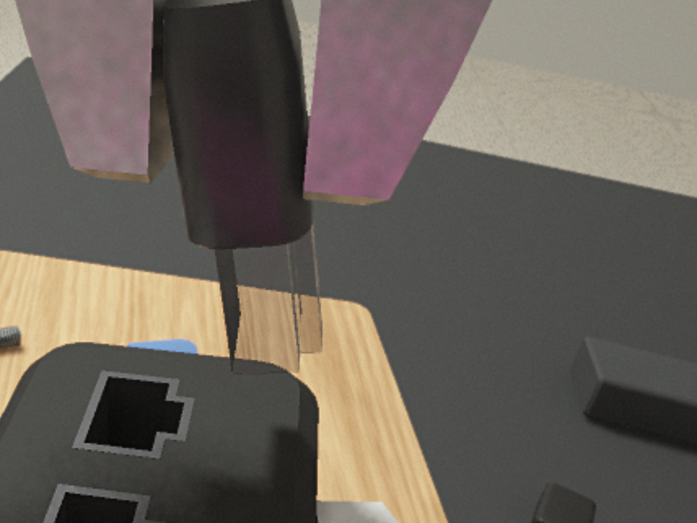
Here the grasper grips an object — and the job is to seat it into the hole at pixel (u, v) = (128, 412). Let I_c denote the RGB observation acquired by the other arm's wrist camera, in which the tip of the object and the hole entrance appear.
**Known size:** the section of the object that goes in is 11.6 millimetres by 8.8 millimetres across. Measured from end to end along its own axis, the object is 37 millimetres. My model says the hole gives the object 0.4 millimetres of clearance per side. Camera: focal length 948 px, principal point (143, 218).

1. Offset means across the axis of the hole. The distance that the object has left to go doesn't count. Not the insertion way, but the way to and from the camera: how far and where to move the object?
2 mm farther from the camera

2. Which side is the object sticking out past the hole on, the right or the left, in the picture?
right

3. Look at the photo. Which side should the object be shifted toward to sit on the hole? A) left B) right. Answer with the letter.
A

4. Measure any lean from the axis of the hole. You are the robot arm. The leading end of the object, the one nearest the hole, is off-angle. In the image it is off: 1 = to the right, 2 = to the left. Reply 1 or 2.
1
